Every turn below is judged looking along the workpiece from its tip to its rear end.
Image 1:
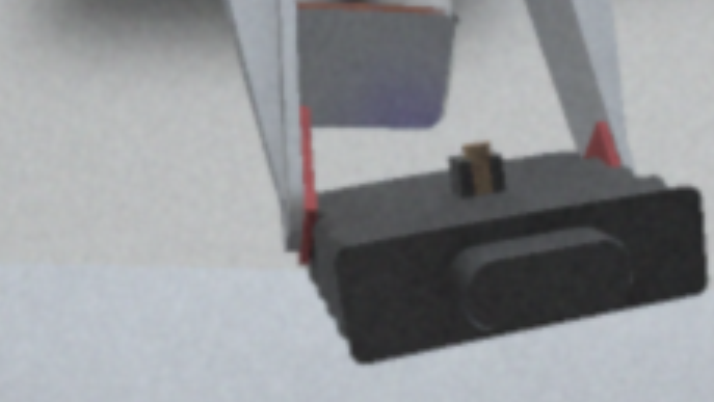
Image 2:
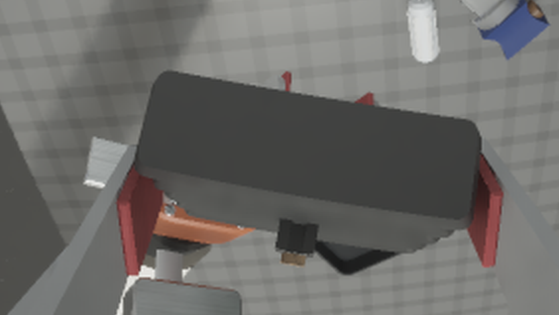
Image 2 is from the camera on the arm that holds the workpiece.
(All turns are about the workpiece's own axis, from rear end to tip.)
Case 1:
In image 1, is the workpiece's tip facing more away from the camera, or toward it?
toward
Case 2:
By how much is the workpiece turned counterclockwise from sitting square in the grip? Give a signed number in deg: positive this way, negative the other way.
11.3
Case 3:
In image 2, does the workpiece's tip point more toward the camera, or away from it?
away
